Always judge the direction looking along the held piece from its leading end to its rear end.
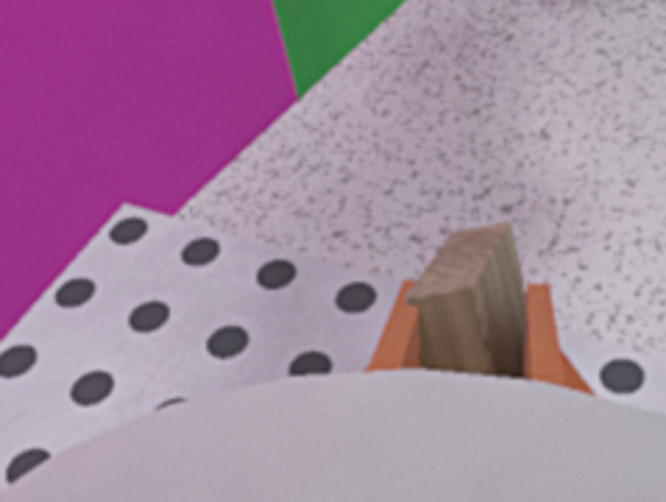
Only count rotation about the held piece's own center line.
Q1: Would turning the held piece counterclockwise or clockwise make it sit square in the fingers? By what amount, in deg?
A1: 13 degrees counterclockwise
